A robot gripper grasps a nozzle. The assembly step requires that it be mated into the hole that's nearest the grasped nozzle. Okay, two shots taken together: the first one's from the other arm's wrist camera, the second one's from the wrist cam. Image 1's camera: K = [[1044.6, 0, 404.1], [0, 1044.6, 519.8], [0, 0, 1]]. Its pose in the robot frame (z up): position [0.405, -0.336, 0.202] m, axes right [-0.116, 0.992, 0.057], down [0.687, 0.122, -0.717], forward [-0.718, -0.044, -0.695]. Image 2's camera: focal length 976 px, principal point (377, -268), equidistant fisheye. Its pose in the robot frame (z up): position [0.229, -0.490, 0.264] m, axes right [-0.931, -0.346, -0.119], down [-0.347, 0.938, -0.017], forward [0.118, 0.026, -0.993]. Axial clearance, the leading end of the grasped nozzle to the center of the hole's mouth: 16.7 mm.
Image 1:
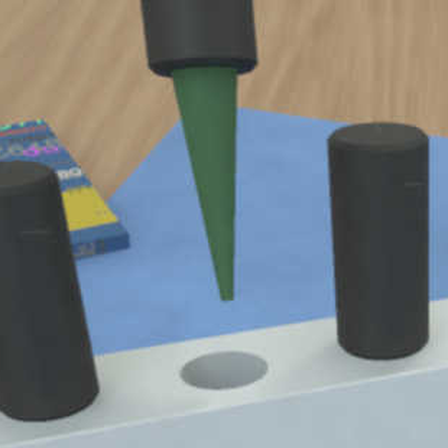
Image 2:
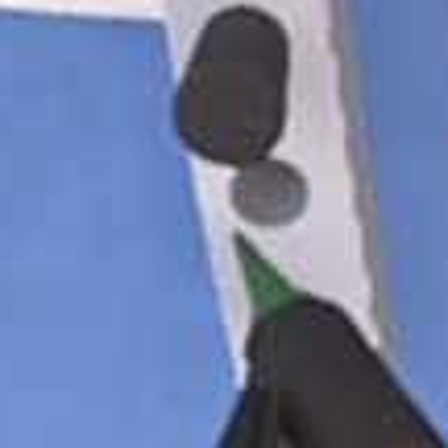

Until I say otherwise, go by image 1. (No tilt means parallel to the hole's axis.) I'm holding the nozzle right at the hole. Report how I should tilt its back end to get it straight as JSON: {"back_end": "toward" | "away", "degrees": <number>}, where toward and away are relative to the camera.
{"back_end": "toward", "degrees": 18}

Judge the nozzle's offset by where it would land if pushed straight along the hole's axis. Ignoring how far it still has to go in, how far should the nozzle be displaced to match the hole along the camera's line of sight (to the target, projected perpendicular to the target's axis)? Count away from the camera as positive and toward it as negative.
+5.8 mm

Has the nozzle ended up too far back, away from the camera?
No

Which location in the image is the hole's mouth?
(224, 369)

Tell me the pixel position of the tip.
(227, 300)

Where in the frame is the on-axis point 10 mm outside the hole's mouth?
(218, 323)

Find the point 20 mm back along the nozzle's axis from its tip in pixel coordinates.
(216, 188)

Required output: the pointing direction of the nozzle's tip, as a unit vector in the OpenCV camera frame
[0.06, 0.96, 0.27]

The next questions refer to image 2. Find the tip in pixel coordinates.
(236, 235)

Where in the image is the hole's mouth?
(269, 193)

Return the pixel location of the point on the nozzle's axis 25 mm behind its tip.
(272, 297)

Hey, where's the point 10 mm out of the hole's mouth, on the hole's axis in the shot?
(267, 213)

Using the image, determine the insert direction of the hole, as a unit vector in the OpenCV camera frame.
[-0.07, 0.04, 1.00]

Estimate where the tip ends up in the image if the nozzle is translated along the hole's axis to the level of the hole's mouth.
(241, 200)

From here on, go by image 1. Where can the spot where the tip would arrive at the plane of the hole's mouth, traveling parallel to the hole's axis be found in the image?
(236, 381)

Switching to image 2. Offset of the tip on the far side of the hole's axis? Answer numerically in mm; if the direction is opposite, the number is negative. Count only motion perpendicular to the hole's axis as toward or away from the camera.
2.6

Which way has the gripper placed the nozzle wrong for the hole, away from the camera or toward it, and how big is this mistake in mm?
Away from the camera, 2.6 mm.
